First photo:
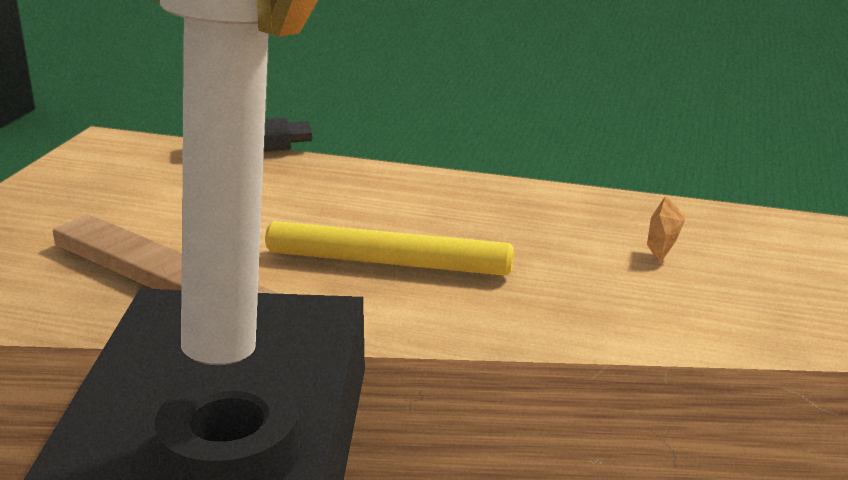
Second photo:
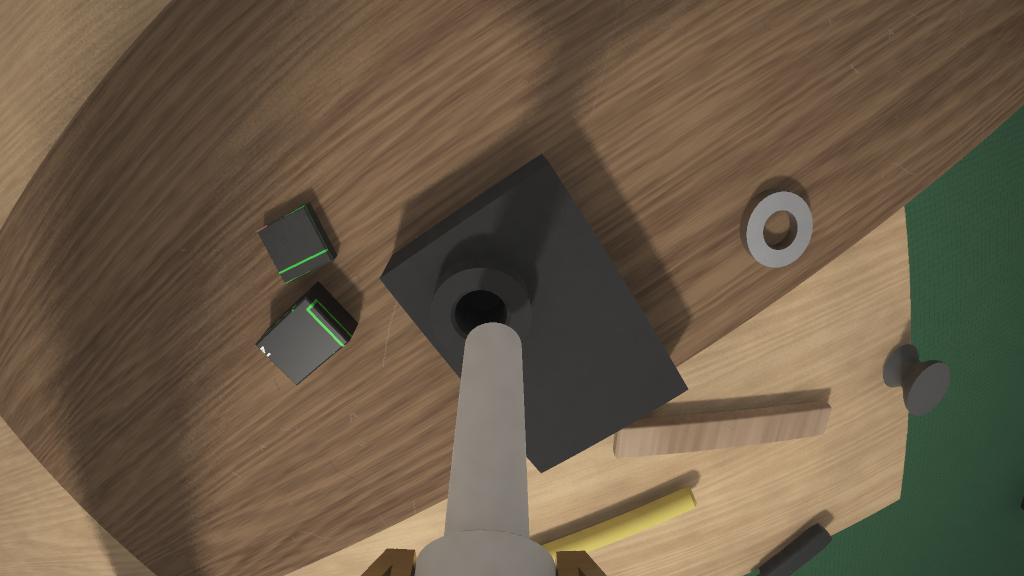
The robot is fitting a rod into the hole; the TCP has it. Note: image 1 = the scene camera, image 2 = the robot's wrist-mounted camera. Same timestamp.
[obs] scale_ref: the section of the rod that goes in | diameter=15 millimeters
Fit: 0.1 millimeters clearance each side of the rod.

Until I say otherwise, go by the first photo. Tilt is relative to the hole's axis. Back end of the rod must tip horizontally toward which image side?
Left
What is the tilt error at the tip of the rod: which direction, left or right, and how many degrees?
Left, 6°
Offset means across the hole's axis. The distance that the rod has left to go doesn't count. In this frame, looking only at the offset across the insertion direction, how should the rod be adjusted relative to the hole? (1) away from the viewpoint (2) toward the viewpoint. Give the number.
2
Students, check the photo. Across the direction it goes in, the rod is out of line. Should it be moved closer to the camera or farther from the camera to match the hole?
Closer
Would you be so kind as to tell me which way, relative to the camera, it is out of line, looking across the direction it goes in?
Away from the camera
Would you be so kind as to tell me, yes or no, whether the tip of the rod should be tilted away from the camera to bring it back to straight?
Yes
